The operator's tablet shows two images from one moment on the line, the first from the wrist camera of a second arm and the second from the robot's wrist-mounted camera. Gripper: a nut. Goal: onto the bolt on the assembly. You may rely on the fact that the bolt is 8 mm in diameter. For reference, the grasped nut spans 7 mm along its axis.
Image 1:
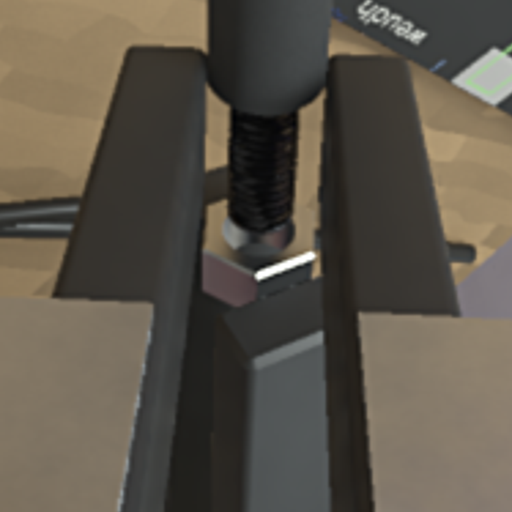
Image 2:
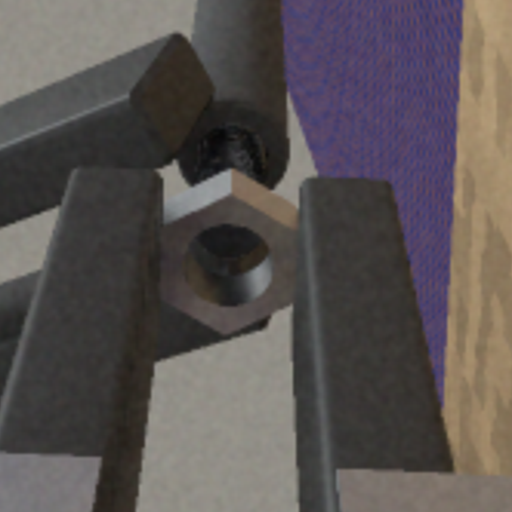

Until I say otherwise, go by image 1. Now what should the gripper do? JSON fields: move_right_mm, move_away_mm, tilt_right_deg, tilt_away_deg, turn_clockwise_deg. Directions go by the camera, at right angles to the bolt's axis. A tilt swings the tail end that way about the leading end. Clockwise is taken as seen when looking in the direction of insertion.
{"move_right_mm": 0.0, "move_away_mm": 0.0, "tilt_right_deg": 0, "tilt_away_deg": 0, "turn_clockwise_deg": 0}
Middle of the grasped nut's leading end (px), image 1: [259, 229]
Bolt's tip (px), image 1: [260, 212]
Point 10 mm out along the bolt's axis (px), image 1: [257, 271]
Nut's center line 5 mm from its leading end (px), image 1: [258, 258]
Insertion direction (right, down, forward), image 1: [0.03, -0.78, -0.62]
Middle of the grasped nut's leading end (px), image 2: [229, 236]
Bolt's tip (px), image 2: [229, 225]
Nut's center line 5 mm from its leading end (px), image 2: [228, 257]
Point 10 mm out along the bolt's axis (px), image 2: [227, 267]
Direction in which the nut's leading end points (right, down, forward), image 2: [0.03, -0.35, 0.93]
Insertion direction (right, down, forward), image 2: [0.03, -0.35, 0.93]
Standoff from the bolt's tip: 2.8 mm
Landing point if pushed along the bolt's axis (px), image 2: [229, 225]
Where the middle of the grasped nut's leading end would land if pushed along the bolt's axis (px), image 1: [260, 212]
